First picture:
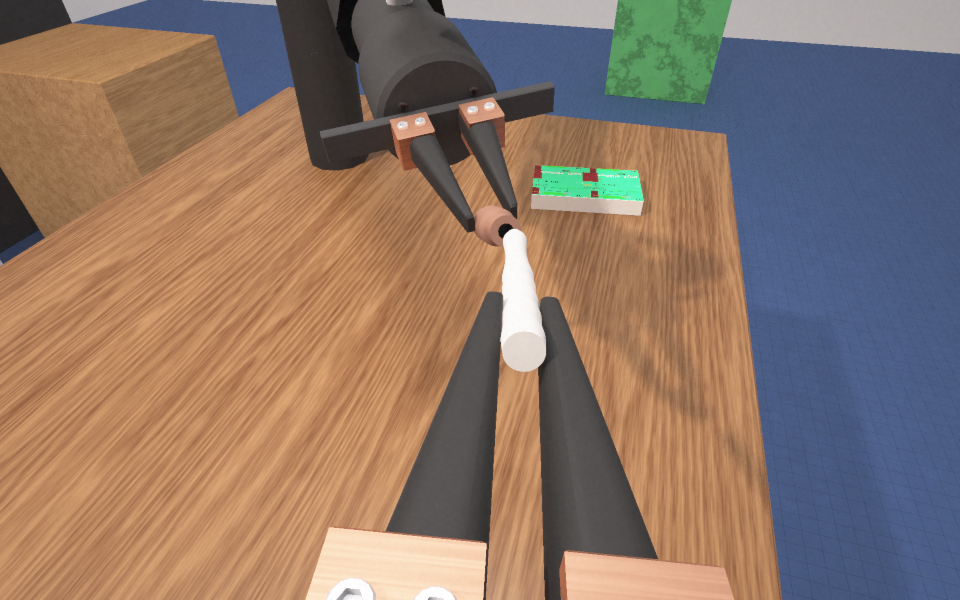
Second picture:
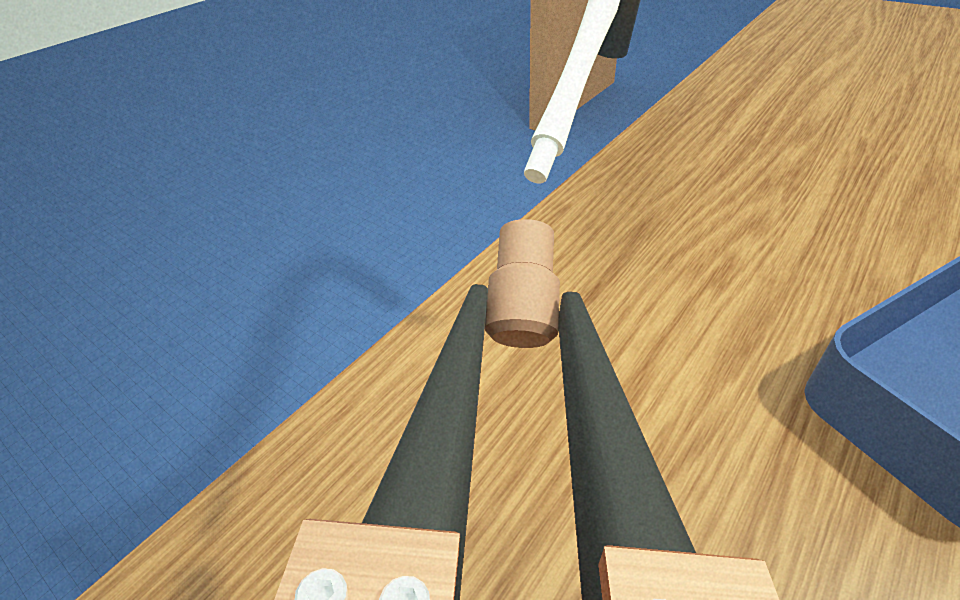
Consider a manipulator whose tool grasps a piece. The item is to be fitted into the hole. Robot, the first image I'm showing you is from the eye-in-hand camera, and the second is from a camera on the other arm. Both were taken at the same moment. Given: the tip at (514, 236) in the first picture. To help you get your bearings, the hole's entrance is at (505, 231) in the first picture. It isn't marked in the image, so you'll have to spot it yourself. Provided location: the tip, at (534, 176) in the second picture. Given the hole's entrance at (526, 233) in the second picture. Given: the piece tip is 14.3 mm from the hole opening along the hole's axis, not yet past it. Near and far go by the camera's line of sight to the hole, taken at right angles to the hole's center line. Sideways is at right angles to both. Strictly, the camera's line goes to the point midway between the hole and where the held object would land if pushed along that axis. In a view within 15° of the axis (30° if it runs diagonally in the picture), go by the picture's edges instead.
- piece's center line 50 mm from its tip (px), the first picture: (517, 274)
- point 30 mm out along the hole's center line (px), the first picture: (532, 244)
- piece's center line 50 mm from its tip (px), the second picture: (597, 18)
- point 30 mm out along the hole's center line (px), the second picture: (533, 120)
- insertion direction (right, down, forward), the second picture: [-0.08, 0.93, -0.37]
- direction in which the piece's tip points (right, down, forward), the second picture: [-0.35, 0.88, -0.33]
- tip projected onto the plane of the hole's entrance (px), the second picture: (531, 232)
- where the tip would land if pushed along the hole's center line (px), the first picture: (503, 231)
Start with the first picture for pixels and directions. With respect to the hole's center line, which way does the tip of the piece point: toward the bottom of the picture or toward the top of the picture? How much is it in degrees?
up, 9 degrees
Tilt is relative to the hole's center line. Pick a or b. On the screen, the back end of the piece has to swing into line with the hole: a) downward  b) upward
b
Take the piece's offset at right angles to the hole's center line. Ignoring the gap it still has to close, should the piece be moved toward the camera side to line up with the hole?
No
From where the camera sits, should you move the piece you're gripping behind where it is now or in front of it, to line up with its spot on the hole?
Behind
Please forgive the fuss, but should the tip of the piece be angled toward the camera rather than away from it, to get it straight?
Yes
